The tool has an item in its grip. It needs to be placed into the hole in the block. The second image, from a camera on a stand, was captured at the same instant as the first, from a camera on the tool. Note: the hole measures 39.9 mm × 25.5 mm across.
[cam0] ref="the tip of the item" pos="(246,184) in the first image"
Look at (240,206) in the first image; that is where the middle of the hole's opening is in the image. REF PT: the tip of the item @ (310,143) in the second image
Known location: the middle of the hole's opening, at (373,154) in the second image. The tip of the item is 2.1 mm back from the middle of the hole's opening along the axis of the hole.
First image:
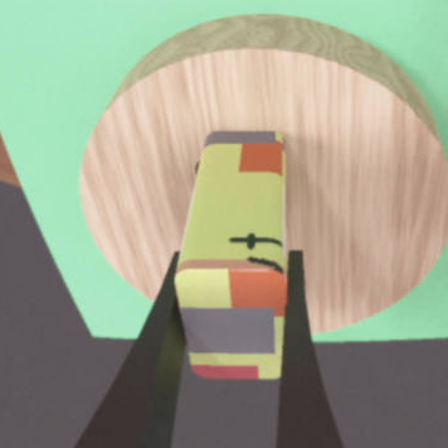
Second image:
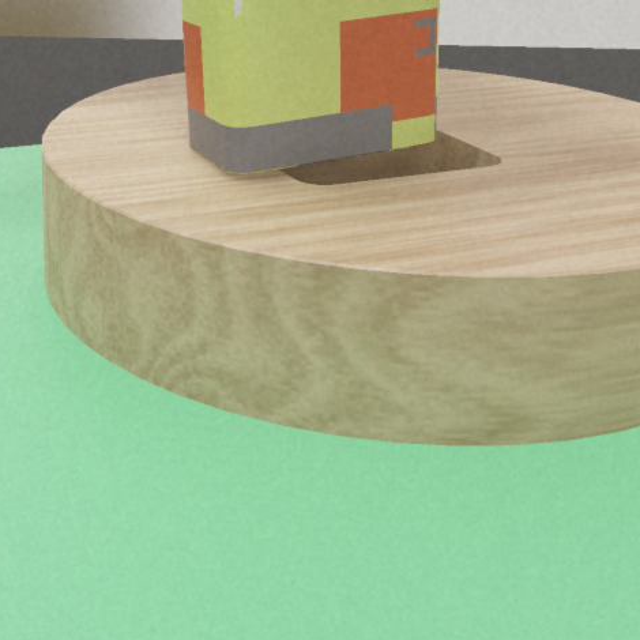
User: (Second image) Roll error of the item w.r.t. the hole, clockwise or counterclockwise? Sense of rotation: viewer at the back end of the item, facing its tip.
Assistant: clockwise
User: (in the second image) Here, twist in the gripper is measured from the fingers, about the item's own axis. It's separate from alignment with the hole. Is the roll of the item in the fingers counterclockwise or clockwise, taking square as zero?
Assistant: clockwise
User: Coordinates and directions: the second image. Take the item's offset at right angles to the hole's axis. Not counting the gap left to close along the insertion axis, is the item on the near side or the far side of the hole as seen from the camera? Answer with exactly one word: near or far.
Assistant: near
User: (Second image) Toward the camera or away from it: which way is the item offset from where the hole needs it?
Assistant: Toward
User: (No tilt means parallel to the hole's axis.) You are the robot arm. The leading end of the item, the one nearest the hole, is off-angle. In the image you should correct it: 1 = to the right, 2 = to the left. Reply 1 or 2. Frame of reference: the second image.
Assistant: 2
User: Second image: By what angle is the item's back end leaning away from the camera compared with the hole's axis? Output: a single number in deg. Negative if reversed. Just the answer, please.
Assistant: 0.6
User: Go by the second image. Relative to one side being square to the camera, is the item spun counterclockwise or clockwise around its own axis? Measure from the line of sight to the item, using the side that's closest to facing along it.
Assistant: counterclockwise
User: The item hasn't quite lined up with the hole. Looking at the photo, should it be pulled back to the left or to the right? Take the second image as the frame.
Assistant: It should be pulled back to the right.
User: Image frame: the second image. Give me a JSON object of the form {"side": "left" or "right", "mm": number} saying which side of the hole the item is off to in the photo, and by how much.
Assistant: {"side": "left", "mm": 10.9}
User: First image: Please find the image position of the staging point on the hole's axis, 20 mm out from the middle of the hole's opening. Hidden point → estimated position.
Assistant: (233,250)
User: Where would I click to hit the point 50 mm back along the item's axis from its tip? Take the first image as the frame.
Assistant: (236,302)
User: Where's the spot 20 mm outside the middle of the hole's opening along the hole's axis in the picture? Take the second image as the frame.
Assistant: (385,38)
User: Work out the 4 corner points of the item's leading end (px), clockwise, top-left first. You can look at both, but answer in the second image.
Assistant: (183,144), (376,113), (445,141), (233,177)
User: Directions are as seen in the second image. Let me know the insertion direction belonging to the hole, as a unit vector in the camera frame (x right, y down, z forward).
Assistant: [-0.01, 0.91, 0.42]
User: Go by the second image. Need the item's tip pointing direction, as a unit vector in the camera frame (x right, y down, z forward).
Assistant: [0.08, 0.91, 0.40]
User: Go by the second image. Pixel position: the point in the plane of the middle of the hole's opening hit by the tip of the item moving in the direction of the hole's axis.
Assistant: (309,154)
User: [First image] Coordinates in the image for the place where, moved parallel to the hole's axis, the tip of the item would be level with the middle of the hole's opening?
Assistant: (247,180)
